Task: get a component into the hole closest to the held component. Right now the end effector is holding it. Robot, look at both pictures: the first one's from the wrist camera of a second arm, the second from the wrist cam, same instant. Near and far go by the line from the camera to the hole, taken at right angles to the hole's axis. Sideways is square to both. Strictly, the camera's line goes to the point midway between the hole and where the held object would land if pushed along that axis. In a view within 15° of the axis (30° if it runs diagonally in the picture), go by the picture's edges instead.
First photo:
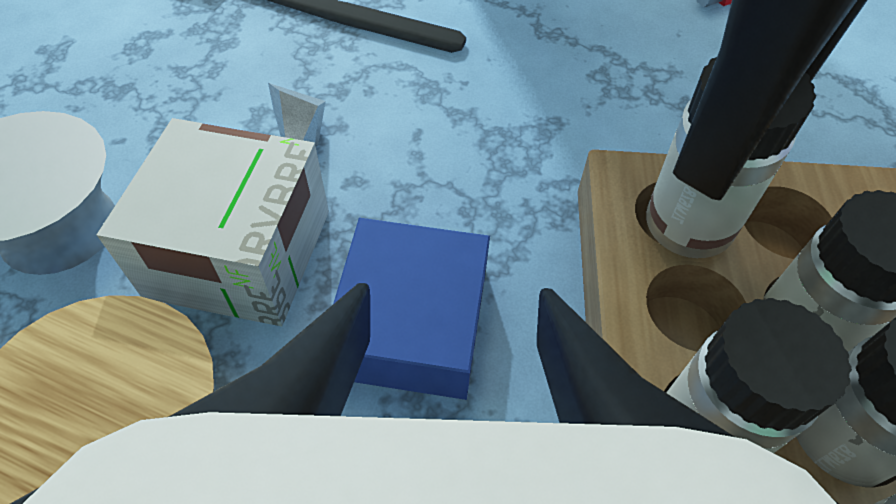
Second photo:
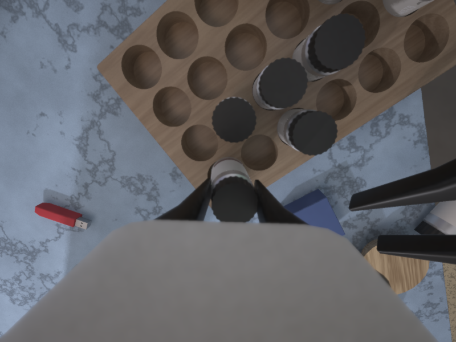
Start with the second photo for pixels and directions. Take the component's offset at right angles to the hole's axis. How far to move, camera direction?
4.5 mm away from the camera.
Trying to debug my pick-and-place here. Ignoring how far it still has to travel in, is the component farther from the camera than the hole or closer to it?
Closer
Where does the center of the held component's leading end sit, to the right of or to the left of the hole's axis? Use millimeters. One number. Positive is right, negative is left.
2.1
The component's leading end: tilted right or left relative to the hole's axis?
Left
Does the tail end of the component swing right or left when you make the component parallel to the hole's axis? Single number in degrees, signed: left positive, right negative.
6
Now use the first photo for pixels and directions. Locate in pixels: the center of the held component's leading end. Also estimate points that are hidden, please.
(689, 223)
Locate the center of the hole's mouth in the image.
(681, 214)
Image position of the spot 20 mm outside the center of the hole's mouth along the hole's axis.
(701, 175)
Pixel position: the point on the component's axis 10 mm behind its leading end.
(698, 206)
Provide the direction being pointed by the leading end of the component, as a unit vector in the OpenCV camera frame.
[0.05, 0.50, 0.86]
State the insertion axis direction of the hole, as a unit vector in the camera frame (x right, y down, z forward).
[-0.02, 0.57, 0.82]
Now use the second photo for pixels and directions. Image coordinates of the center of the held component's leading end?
(228, 172)
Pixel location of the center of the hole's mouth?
(225, 176)
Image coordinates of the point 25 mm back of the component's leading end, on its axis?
(230, 182)
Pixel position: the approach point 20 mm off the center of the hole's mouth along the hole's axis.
(223, 184)
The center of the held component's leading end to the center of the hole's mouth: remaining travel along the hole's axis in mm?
1.4 mm
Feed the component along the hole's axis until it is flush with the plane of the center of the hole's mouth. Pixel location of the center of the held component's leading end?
(228, 172)
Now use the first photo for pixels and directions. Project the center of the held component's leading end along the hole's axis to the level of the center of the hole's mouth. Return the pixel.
(688, 225)
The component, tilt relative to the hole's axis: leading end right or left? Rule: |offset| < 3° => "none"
none
